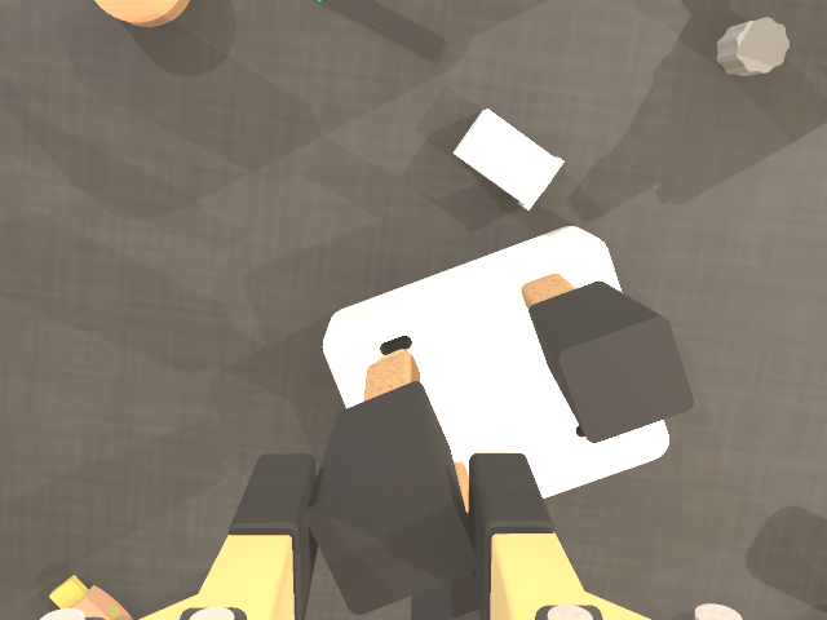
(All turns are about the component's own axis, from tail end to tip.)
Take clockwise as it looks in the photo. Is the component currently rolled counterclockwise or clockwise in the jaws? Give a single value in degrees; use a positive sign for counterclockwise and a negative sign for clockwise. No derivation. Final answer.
23
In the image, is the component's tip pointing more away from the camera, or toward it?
Away
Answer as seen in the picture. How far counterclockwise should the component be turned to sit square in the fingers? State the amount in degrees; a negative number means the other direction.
-23
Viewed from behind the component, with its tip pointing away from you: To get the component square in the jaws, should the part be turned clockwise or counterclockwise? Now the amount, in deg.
Clockwise, 23 degrees
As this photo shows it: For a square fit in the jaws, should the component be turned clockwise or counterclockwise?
Clockwise
